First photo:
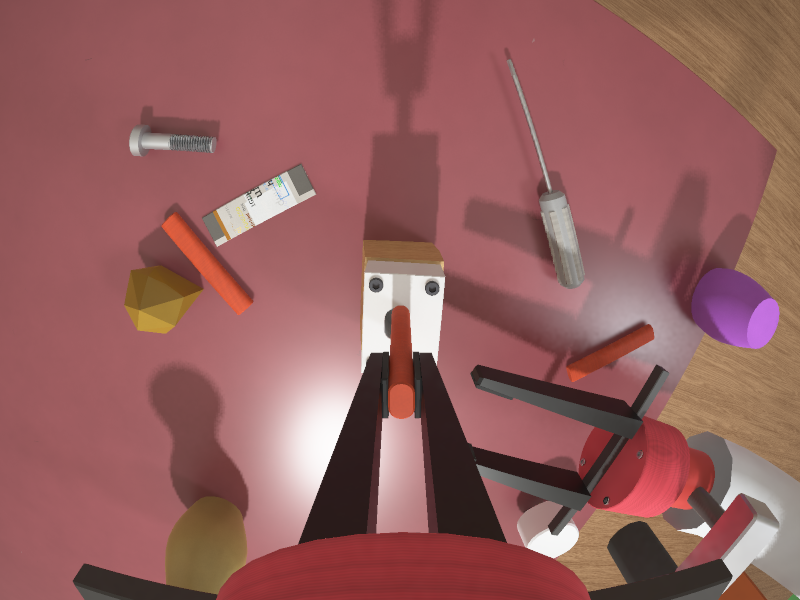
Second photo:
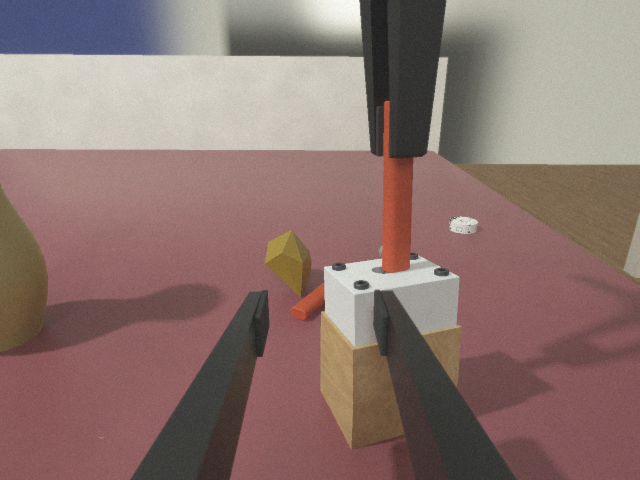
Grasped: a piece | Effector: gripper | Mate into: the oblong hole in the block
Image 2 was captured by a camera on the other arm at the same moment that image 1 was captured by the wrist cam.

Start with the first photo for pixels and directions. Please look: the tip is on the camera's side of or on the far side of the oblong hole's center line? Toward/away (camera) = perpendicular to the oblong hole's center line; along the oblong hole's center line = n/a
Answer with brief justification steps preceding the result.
The first photo: tip at (400, 318), oblong hole at (395, 324)
The second photo: tip at (395, 269), oblong hole at (387, 269)
Let g be the gap along the axis, d the offset away from the first photo's camera, and s the offset to the right in the first photo
s ≈ 2.4 mm
In the first photo it looks -2.6 mm out along the axis: 0.35 g + 0.93 d - 0.02 s = -2.6
In the second photo it looks -0.1 mm out along the axis: 0.94 g - 0.17 d - 0.29 s = -0.1
Solving: g = 0.1 mm, d = -2.8 mm
Final answer: camera's side

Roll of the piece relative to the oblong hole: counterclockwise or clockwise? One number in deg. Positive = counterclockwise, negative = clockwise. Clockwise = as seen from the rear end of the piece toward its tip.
4

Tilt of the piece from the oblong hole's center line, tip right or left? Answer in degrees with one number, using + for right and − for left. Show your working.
Tip at (400, 318)
50 mm back along its center line: (401, 367)
If it were straight, that would be at (401, 367)
The difference has a component of 0.0 px left
At about 2.82 px/mm, that's 0.0 / 2.82 = 0.0 mm
Its rear end leans asin(0.0 / 50) = 0° that way
Final answer: 0
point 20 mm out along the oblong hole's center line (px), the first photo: (395, 341)
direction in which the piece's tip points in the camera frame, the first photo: [0.00, -0.30, 0.95]
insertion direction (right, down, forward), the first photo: [0.00, -0.30, 0.95]
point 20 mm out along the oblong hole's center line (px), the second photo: (388, 227)
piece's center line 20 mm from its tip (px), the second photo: (396, 227)
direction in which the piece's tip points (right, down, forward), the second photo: [0.03, 0.96, 0.27]
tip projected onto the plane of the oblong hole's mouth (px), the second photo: (395, 269)
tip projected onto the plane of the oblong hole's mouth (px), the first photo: (400, 318)

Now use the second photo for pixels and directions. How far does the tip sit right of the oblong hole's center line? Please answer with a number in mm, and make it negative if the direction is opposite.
3.7
